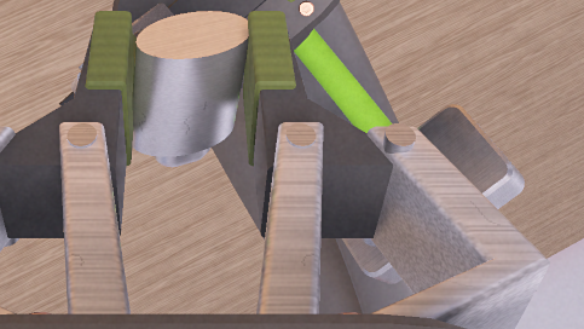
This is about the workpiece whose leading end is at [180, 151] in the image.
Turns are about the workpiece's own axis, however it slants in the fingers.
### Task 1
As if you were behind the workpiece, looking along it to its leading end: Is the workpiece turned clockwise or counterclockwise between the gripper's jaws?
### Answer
counterclockwise
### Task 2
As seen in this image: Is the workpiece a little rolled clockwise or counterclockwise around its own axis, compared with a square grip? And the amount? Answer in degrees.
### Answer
24° counterclockwise
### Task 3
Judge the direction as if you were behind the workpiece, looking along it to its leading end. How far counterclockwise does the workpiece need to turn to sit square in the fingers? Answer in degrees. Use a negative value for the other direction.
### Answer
-24
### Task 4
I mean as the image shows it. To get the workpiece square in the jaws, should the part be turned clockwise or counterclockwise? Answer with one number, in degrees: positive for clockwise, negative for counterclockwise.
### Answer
+24
